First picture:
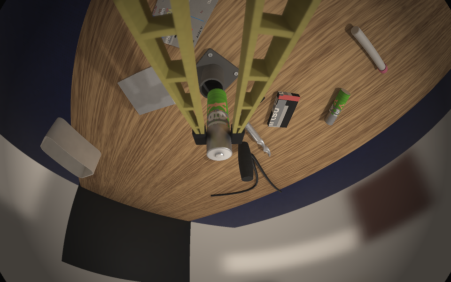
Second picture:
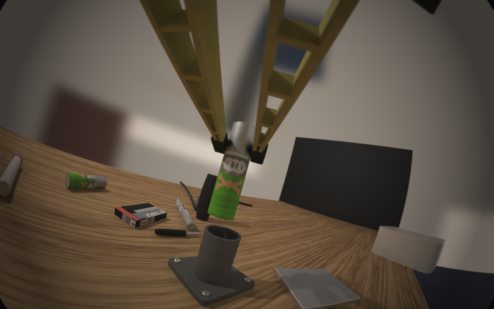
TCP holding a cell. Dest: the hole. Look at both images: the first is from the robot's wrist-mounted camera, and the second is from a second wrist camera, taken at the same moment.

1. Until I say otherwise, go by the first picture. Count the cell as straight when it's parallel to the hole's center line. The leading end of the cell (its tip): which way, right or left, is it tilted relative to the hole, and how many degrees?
Left, 2°
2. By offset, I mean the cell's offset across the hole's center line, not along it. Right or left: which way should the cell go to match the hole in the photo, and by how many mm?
Left, 5 mm
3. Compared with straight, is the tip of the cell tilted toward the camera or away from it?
The tip is tilted 5° toward the camera.
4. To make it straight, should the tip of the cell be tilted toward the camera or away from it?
The tip should be tilted 5° away from the camera.
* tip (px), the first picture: (216, 95)
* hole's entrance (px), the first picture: (212, 89)
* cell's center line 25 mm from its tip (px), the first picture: (217, 114)
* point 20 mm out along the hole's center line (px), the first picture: (211, 100)
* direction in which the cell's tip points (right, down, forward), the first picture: [-0.06, -0.81, 0.58]
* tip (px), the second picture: (220, 216)
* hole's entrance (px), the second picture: (223, 232)
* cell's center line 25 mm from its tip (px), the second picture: (230, 181)
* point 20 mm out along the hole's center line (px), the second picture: (231, 205)
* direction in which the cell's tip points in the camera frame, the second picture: [-0.26, 0.95, -0.19]
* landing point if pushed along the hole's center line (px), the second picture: (216, 229)
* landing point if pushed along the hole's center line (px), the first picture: (217, 90)
